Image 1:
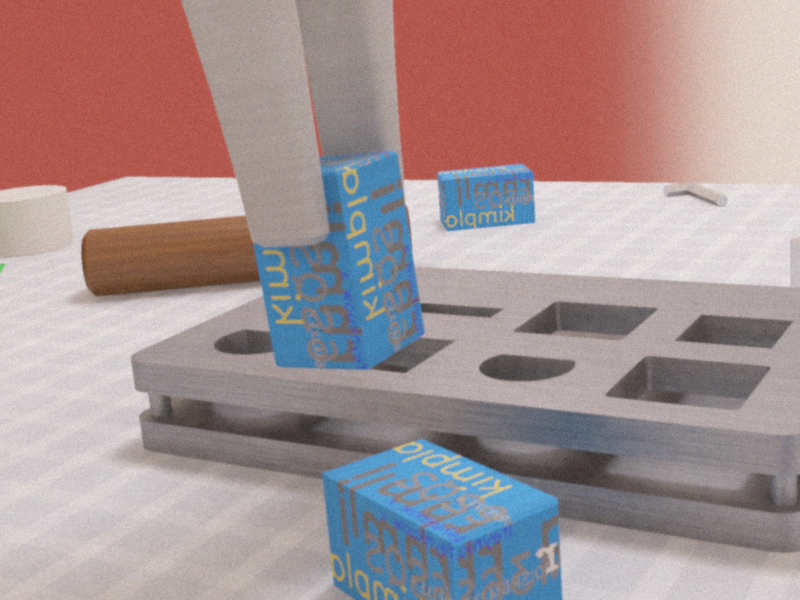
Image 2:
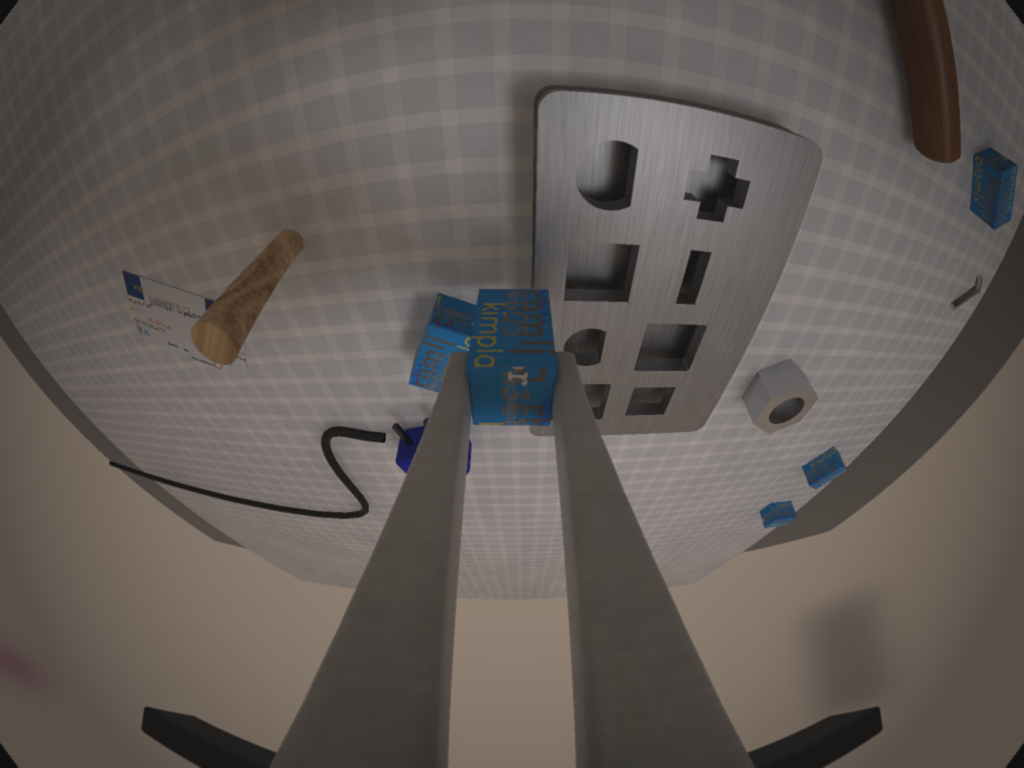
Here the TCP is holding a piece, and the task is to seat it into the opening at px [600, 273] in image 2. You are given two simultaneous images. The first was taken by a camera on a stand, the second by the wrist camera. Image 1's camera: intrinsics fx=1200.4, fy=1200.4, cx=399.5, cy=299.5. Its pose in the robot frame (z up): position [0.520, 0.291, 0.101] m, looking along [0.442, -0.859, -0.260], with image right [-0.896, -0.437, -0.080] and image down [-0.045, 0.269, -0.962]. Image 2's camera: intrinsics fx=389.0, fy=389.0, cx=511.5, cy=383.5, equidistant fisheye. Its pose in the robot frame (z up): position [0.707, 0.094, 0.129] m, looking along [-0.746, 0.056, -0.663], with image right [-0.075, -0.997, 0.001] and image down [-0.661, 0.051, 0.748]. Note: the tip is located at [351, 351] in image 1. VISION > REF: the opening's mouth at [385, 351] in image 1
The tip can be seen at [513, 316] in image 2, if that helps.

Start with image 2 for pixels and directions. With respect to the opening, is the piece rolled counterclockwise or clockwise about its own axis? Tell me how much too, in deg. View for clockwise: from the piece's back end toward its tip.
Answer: Clockwise, 1°
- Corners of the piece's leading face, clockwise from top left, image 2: [481, 289], [546, 290], [543, 341], [484, 340]
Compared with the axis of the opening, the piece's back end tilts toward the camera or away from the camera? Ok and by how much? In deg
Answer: Toward, 4°
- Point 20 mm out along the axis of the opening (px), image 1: [377, 263]
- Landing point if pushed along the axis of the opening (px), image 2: [513, 298]
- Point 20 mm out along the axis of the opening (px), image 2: [612, 310]
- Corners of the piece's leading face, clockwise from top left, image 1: [280, 367], [337, 335], [421, 336], [368, 370]
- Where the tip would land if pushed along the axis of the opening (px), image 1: [356, 400]
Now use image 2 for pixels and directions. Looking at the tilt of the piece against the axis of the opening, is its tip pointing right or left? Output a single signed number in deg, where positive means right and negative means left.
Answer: 0
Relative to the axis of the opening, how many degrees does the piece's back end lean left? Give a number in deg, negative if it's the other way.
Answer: 0
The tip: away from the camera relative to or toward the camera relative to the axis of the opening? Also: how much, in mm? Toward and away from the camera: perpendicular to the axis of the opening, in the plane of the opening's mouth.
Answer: Away, 4.6 mm
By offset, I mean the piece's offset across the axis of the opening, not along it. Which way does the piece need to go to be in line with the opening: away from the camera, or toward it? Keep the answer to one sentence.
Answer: It needs to go toward the camera.
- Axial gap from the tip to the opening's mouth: 10.0 mm
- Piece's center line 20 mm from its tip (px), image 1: [334, 251]
